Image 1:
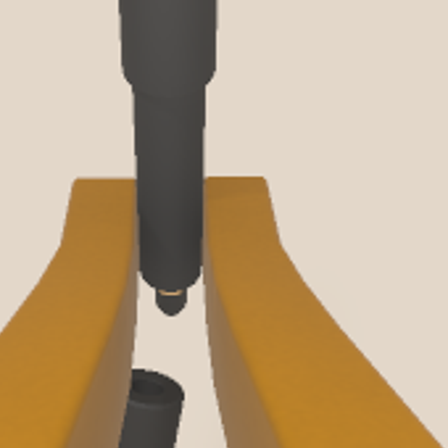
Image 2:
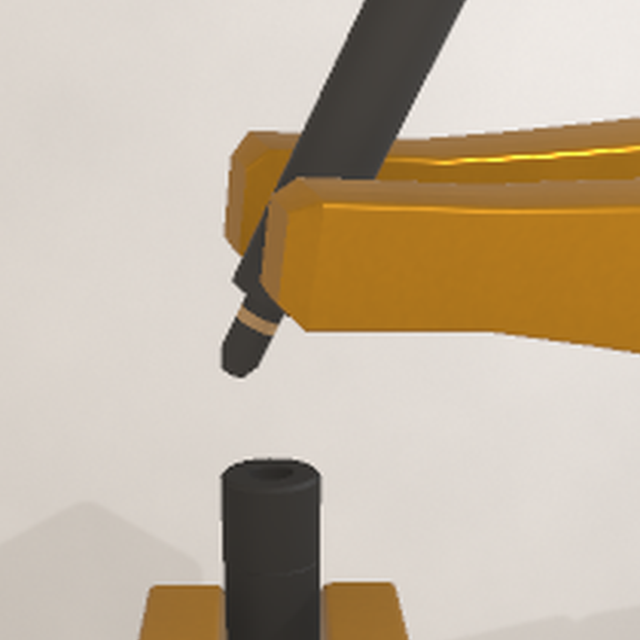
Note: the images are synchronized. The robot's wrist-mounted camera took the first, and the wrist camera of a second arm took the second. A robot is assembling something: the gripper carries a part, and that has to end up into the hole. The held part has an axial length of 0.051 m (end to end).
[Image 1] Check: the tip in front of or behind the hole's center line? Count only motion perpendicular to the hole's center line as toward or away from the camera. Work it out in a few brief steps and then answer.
Image 1: tip at (171, 308), hole at (146, 386)
Image 2: tip at (232, 371), hole at (270, 472)
Let g be the gap along the axis, d the offset away from image 1's camera, and s the offset to the right in image 1
s ≈ 1.2 mm
In image 1 it looks 9.5 mm out along the axis: 0.88 g + 0.47 d = 9.5
In image 2 it looks -3.3 mm across the axis (right is positive): -0.98 d - 0.21 s = -3.3
Solving: g = 9.1 mm, d = 3.1 mm
Answer: Behind
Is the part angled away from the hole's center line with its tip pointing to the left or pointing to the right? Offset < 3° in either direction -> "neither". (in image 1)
Right
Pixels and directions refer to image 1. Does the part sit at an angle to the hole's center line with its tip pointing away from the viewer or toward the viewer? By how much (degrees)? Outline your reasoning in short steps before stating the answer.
If it were straight, the part would be seen about 66° from end-on
It's seen about 40° from end-on
Its back end leans 66 - 40 = 26° toward the viewer, so its tip points away from the viewer
Answer: 26° away
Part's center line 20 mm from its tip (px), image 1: (170, 187)
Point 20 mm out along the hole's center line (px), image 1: (174, 231)
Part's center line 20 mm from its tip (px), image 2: (339, 155)
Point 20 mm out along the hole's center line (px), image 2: (266, 244)
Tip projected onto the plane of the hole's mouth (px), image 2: (235, 471)
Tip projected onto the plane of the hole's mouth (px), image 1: (159, 376)
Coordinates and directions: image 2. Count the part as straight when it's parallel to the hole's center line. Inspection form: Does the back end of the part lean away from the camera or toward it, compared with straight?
The back end leans 2° toward the camera.
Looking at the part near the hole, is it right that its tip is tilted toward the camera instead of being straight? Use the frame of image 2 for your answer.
No
